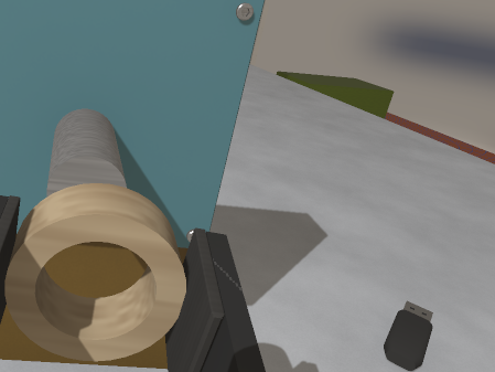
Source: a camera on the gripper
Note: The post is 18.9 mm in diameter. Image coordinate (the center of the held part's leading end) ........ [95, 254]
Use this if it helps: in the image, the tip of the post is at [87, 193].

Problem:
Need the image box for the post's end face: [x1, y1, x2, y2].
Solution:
[46, 156, 126, 228]
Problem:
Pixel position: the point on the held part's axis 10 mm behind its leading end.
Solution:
[95, 289]
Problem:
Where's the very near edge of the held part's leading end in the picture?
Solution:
[92, 182]
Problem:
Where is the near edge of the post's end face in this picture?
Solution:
[84, 156]
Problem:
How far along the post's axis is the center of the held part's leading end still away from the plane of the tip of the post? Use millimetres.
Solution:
24.2 mm
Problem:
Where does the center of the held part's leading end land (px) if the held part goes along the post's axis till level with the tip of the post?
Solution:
[92, 196]
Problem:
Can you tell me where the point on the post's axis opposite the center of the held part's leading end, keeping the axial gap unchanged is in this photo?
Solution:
[89, 250]
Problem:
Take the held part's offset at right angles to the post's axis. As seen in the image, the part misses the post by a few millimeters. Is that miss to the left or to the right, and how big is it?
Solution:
To the right, 1.2 mm
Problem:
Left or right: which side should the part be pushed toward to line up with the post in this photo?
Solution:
left
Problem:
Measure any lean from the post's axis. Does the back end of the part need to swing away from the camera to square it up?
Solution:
No
